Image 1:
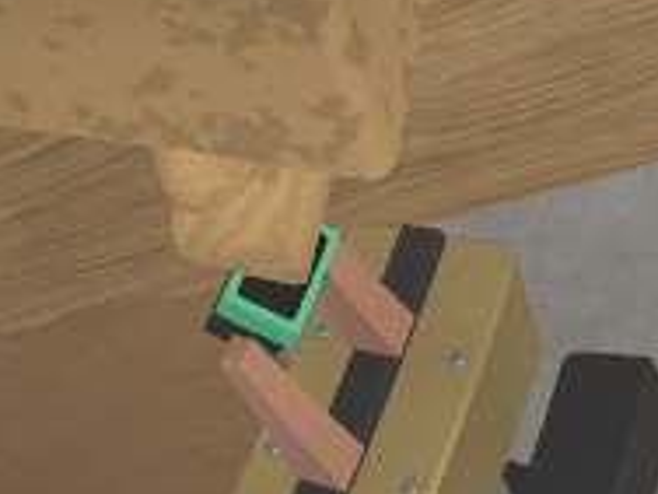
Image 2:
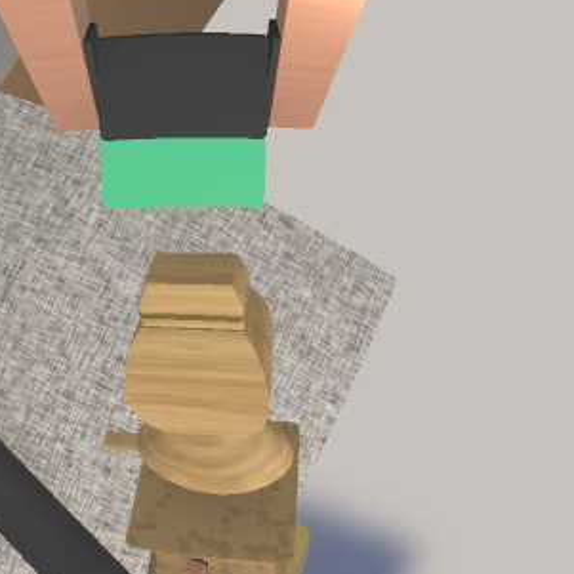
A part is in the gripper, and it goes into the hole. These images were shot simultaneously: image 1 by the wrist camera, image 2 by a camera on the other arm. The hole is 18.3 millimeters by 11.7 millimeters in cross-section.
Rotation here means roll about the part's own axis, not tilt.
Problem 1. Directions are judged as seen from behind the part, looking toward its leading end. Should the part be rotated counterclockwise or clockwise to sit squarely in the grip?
Counterclockwise
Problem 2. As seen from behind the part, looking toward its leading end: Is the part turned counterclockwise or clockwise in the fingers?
Clockwise
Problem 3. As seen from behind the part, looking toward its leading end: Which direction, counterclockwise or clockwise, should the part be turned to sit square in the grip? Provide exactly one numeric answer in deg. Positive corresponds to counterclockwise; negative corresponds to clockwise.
+15.9
